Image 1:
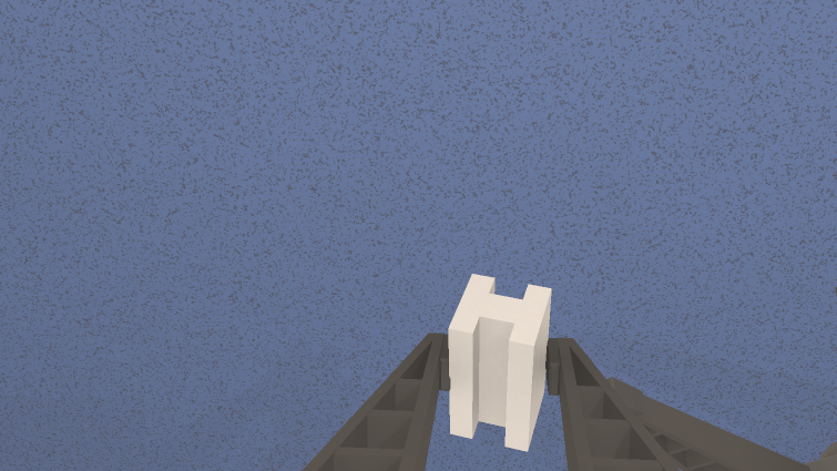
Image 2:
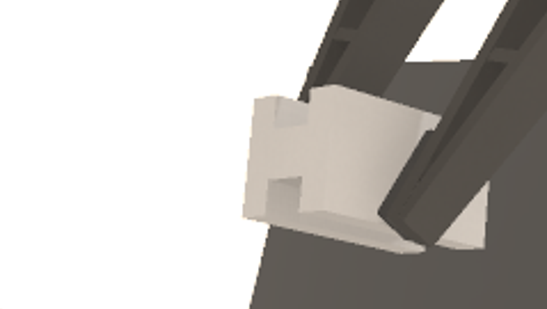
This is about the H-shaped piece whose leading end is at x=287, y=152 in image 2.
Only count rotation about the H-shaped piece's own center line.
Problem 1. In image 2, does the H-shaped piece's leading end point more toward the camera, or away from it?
Toward
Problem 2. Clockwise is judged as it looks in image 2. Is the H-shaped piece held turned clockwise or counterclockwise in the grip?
Counterclockwise
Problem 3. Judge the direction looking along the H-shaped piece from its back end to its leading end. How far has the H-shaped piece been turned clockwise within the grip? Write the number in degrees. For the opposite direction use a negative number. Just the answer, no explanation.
+13
